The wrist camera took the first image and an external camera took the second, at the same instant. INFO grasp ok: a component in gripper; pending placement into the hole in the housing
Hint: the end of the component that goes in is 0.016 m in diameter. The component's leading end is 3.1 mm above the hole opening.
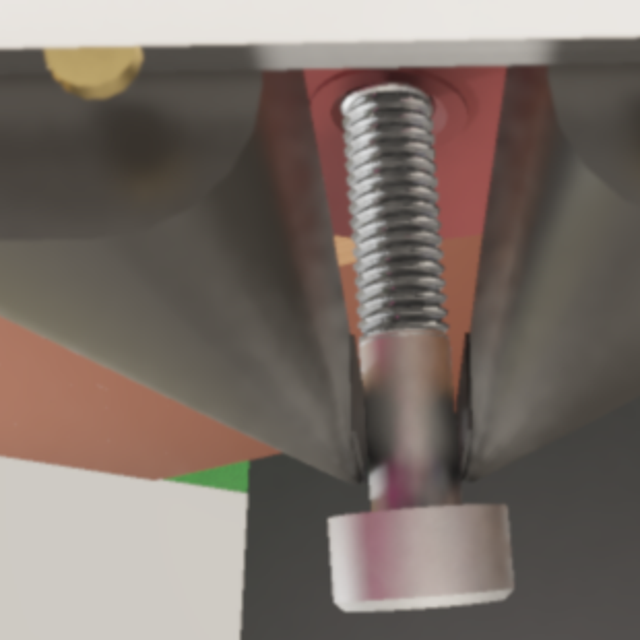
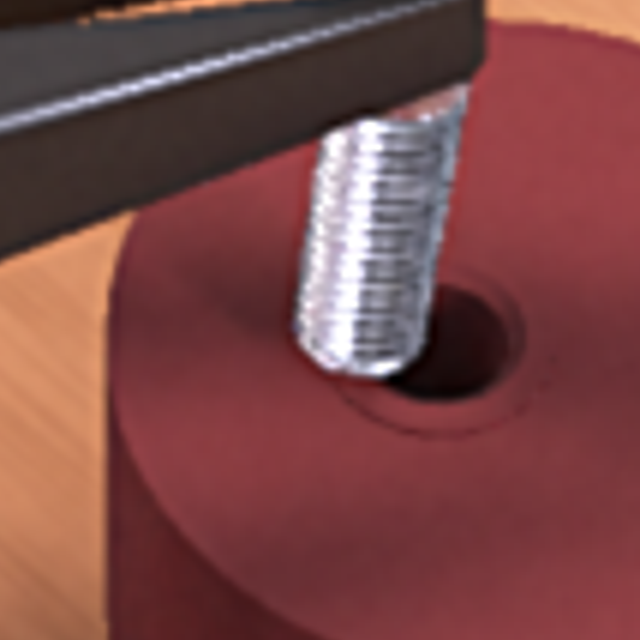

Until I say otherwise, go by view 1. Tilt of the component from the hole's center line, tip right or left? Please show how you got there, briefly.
Tip at (386, 102)
50 mm back along its center line: (408, 384)
If it were straight, that would be at (378, 378)
The difference has a component of 30.2 px right
At about 5.92 px/mm, that's 30.2 / 5.92 = 5.1 mm
Its tail end leans asin(5.1 / 50) = 6° that way, so its tip points left
Final answer: left

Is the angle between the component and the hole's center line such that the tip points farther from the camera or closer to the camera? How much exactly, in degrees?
5 deg closer

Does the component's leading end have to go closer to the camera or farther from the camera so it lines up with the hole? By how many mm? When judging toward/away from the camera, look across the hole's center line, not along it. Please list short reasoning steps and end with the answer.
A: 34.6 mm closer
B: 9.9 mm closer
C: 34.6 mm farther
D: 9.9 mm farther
View 1: tip at (386, 102), hole at (388, 116)
View 2: tip at (358, 329), hole at (437, 332)
Let g be the gap along the axis, d the offset away from view 1's camera, and s the offset to the right in view 1
s ≈ -0.5 mm
In view 1 it looks -2.3 mm out along the axis: 0.86 g + 0.5 d = -2.3
In view 2 it looks -9.5 mm across the axis (right is positive): 0.97 d - 0.25 s = -9.5
Solving: g = 3.1 mm, d = -9.9 mm
Final answer: D
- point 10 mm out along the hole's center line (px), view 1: (387, 166)
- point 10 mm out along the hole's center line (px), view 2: (441, 282)
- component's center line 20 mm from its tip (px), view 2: (378, 211)
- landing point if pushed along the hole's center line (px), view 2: (357, 344)
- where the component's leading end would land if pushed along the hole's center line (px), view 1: (387, 85)

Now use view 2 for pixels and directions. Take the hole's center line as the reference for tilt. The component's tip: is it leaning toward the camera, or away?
toward

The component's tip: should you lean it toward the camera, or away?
away
